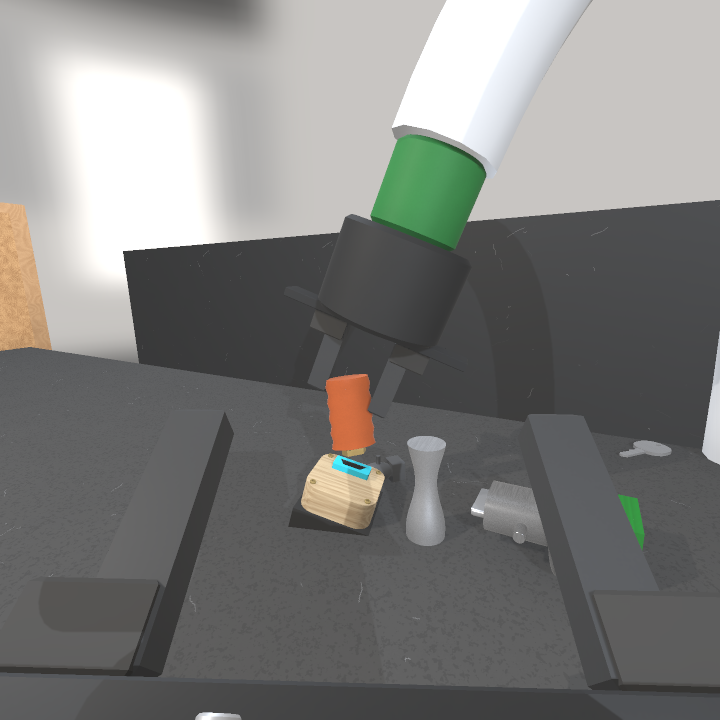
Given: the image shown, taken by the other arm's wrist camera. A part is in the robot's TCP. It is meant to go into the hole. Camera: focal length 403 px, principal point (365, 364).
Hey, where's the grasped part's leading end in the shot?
(355, 454)
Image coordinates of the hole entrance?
(352, 465)
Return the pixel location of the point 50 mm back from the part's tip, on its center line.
(347, 385)
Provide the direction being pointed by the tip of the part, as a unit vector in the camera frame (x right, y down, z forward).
[0.09, 0.98, 0.15]
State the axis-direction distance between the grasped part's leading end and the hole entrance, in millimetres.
9.9 mm
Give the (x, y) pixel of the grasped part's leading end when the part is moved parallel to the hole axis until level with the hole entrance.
(351, 466)
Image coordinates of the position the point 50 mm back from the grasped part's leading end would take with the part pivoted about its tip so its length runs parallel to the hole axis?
(373, 389)
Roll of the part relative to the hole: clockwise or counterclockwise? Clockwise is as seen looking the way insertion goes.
counterclockwise
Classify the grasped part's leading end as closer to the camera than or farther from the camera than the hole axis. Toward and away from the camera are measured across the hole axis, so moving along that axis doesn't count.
closer
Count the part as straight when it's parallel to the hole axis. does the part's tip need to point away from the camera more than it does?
yes
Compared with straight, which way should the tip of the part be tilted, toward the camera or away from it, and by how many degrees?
Away from the camera, 5°
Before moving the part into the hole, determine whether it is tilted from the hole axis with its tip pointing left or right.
right
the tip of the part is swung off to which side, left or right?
right
